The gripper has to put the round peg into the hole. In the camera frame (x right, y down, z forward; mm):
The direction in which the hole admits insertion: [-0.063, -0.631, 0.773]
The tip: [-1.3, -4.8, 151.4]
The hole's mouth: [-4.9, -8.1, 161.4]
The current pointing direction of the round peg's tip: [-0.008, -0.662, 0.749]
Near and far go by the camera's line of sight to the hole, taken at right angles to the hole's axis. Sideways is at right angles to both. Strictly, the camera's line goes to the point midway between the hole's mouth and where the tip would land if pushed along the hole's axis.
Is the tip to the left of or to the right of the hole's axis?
Right
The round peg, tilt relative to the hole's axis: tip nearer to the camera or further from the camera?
Nearer
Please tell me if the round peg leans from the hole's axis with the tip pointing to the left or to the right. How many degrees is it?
3.3 degrees right
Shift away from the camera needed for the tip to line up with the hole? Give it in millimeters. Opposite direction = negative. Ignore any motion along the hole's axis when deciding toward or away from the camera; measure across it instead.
4
